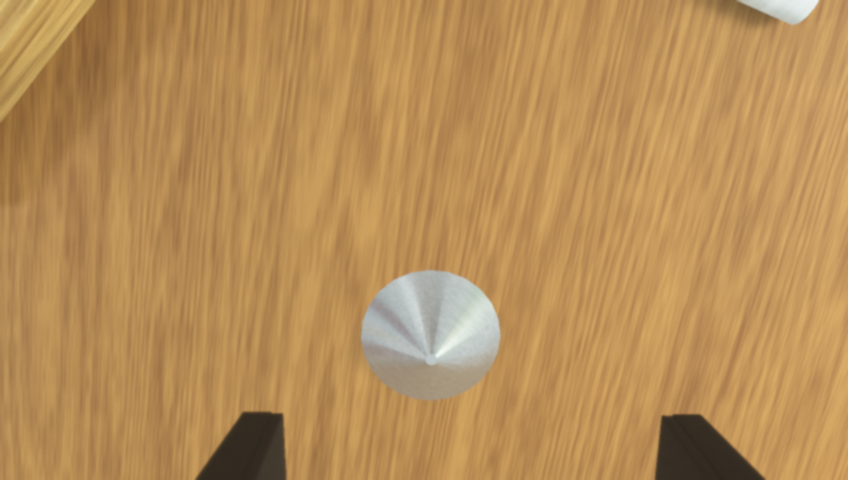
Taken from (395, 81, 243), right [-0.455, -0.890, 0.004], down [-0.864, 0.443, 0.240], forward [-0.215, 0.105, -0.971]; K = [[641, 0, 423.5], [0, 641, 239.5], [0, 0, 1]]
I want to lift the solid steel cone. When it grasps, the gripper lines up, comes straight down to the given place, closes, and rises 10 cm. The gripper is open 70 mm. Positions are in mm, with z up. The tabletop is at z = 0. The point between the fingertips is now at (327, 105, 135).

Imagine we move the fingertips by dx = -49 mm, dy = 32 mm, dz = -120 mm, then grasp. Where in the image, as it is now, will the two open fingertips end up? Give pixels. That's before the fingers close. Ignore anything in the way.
(340, 421) and (518, 422)

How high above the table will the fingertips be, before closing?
15 mm

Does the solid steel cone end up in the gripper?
No
